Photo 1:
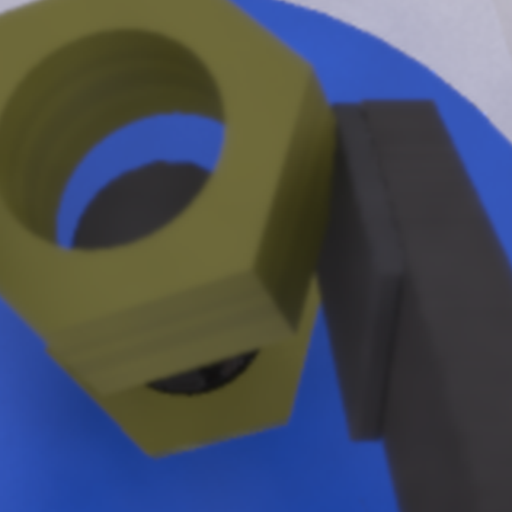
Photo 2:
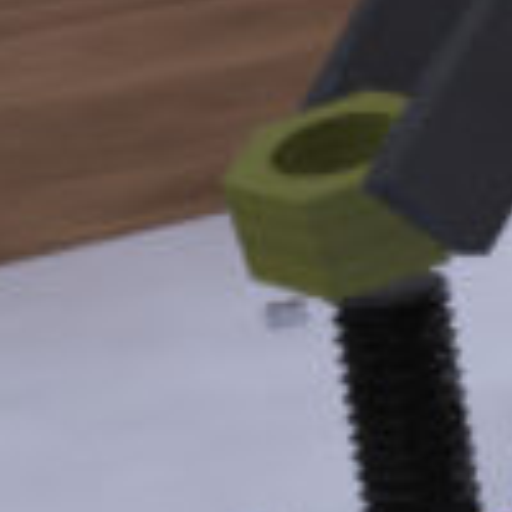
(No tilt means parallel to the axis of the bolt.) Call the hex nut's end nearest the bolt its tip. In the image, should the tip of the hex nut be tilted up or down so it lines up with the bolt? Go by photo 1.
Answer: up

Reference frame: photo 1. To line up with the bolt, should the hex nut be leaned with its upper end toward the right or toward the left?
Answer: Its upper end should be leaned toward the right.

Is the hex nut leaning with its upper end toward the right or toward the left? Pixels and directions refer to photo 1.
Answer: Its upper end is leaning toward the left.

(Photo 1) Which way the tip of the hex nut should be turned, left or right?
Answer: It should be turned to the left.

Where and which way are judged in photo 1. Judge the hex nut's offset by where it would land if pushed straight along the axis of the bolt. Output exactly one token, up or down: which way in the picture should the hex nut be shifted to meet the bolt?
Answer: down

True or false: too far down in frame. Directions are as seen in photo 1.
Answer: False
